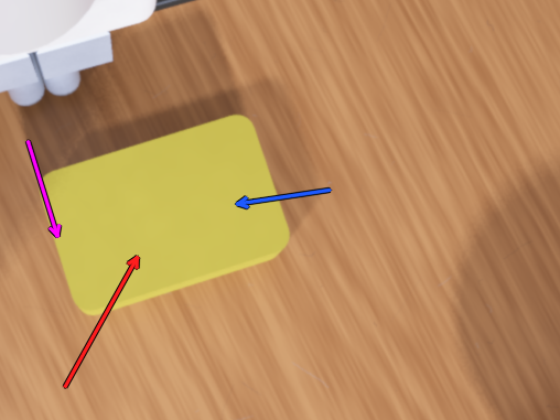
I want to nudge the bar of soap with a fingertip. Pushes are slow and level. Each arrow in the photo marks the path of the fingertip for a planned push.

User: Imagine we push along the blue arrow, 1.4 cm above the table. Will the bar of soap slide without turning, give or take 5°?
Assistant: Yes.
